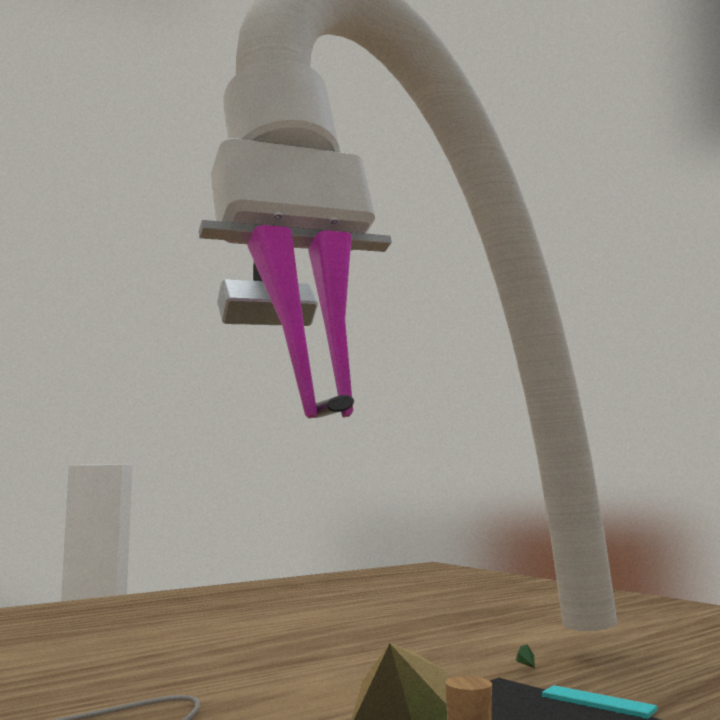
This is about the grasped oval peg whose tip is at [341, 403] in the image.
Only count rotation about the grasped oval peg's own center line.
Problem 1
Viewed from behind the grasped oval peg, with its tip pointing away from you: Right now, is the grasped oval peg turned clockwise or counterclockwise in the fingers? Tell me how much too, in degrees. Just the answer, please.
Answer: Clockwise, 12°
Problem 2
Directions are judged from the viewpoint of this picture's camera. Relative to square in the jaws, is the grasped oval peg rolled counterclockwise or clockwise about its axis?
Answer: Counterclockwise
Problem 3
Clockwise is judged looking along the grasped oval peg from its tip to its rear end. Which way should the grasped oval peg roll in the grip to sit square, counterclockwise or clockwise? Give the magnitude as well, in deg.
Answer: Clockwise, 12°
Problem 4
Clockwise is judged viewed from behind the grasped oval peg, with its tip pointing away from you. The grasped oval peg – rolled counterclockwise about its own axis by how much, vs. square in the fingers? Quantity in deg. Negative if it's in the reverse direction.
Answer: -12
